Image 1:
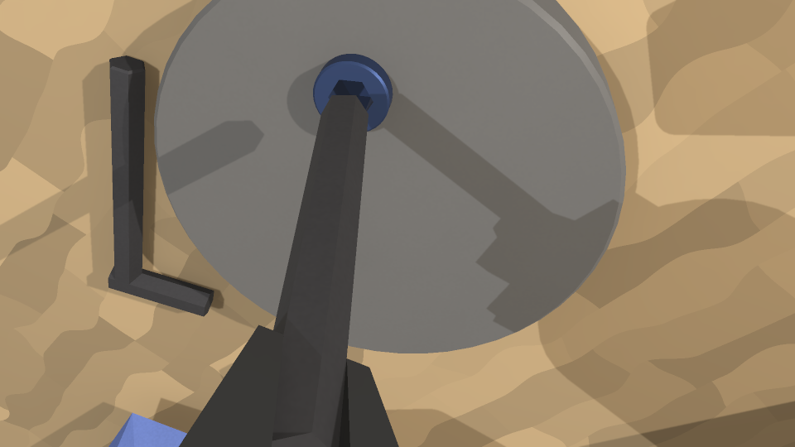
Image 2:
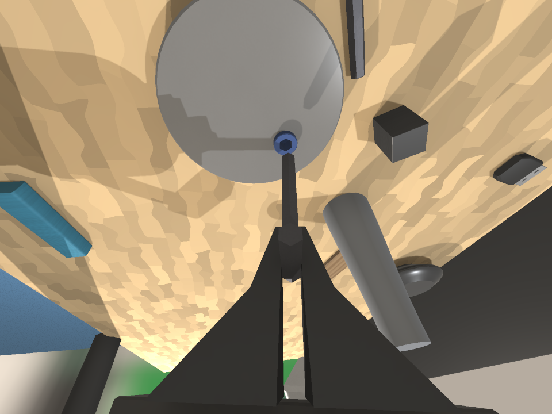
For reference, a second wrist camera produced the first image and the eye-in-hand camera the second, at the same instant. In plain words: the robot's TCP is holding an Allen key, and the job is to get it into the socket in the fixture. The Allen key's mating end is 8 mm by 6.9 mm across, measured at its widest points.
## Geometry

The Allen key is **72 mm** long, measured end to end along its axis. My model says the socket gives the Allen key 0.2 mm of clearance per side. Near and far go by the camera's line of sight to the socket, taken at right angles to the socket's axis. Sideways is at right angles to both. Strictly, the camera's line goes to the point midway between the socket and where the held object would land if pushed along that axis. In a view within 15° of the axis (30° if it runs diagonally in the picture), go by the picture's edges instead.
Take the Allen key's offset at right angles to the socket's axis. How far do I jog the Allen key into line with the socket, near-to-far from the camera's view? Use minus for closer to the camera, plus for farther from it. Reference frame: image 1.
+3 mm
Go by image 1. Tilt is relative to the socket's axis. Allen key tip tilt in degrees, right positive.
-7.7
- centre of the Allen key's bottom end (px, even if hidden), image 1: [345, 112]
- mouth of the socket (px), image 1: [350, 99]
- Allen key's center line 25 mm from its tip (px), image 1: [331, 197]
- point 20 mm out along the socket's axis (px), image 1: [324, 154]
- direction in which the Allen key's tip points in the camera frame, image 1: [0.00, -0.61, 0.79]
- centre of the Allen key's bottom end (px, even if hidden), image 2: [288, 157]
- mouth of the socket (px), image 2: [285, 145]
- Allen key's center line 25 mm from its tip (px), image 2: [289, 188]
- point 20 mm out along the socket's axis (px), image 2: [290, 163]
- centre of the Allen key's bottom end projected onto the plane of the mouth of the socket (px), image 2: [286, 148]
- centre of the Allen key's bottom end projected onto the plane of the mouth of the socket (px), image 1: [356, 88]
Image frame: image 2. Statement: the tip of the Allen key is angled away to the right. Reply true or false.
true
